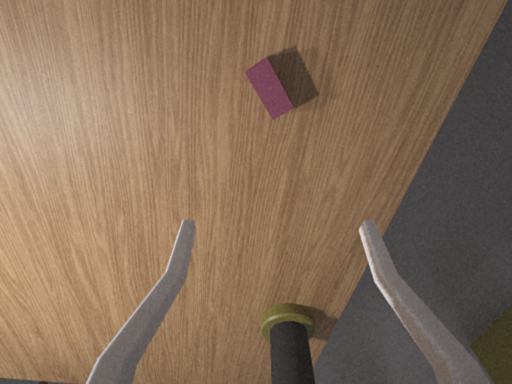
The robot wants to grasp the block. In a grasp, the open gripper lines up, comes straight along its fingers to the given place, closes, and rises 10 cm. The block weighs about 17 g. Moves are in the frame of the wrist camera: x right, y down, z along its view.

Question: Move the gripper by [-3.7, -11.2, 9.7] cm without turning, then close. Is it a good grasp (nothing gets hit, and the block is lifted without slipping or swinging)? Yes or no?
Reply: No

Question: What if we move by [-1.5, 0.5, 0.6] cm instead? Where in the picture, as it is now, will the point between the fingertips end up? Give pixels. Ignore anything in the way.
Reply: [249, 232]

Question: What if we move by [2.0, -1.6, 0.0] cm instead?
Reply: [315, 193]
